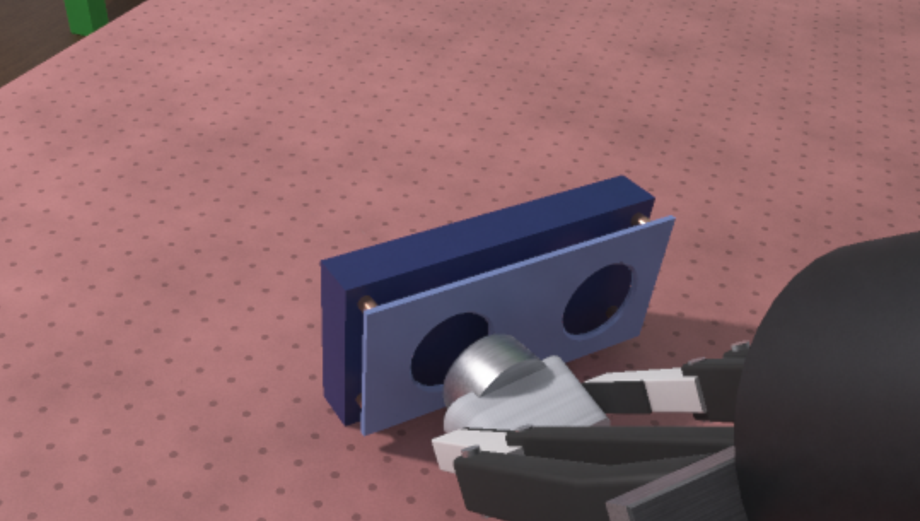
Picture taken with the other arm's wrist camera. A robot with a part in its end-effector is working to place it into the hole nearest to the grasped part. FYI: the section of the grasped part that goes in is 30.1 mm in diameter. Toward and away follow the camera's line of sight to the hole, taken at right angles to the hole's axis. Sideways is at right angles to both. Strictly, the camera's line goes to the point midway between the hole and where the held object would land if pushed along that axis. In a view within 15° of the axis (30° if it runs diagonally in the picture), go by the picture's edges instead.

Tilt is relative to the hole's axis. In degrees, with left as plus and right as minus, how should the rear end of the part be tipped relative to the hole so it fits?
+4°

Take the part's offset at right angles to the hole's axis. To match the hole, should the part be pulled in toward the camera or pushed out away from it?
Pushed out
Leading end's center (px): [479, 372]
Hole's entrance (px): [452, 353]
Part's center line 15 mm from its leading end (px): [510, 400]
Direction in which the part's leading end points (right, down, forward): [-0.53, -0.59, 0.61]
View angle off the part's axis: 57 degrees
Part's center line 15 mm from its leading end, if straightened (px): [507, 402]
